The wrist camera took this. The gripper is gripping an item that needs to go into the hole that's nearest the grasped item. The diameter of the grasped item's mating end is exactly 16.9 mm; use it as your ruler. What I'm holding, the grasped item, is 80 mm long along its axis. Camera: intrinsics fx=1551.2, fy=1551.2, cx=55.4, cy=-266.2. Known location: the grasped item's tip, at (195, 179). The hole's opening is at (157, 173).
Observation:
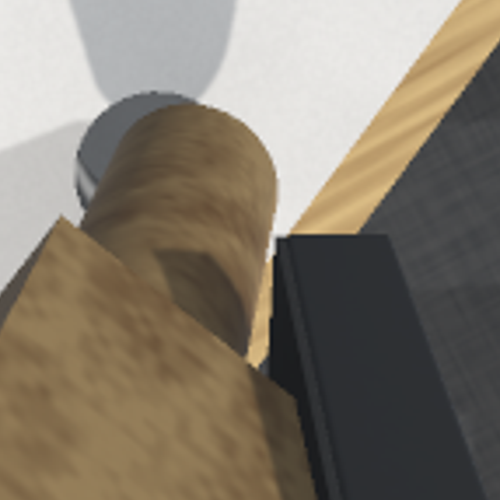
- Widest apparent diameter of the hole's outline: 165 px
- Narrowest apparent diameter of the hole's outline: 161 px
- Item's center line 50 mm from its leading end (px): (100, 460)
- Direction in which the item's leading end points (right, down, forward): [0.22, -0.11, 0.97]
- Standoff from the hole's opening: 6.3 mm
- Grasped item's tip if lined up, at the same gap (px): (161, 194)
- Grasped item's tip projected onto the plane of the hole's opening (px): (190, 158)
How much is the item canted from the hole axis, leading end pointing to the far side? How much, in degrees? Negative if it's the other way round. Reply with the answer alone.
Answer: -1
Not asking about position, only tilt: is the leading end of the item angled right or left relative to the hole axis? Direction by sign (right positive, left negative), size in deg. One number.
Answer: 13
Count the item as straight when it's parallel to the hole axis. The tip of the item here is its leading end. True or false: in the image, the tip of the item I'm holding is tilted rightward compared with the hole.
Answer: True
